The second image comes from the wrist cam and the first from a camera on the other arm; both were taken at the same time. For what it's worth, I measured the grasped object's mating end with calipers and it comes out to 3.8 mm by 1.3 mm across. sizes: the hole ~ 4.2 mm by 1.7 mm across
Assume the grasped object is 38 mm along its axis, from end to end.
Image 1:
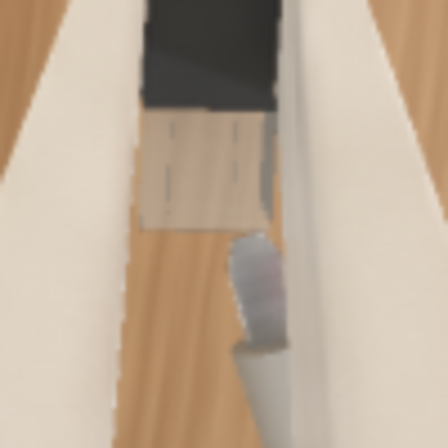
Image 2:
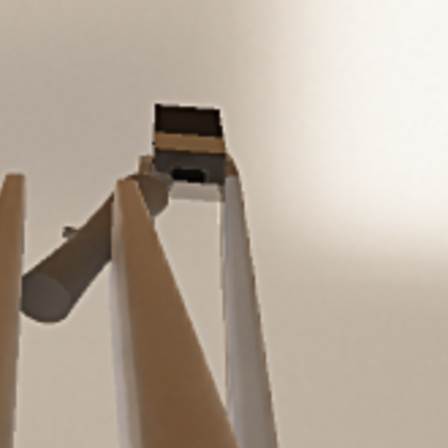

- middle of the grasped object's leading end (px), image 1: (247, 234)
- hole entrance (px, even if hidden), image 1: (199, 217)
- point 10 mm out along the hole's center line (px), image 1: (192, 367)
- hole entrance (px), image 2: (189, 176)
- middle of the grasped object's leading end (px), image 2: (162, 175)
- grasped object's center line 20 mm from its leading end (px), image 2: (104, 234)
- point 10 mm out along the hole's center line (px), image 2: (190, 200)
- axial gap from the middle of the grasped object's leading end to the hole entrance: 1.1 mm
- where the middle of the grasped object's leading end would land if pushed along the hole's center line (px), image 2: (162, 173)
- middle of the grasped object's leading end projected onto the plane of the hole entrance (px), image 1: (247, 218)
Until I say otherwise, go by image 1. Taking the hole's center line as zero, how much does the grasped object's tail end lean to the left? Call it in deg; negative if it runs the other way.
-17.9
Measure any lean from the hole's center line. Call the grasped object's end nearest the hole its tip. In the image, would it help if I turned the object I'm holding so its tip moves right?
Yes
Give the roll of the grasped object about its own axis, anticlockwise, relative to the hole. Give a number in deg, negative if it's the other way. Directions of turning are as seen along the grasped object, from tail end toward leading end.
-2.3
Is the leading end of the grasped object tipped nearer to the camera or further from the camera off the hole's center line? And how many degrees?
2.4 degrees further
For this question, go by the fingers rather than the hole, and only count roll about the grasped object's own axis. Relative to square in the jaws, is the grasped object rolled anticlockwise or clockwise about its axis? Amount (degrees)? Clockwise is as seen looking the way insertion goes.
2.1 degrees clockwise
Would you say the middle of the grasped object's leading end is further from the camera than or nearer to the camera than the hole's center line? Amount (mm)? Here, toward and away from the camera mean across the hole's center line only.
0.5 mm further
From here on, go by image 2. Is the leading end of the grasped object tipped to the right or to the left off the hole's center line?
right
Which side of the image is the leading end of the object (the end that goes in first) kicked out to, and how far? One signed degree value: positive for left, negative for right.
-17.8°
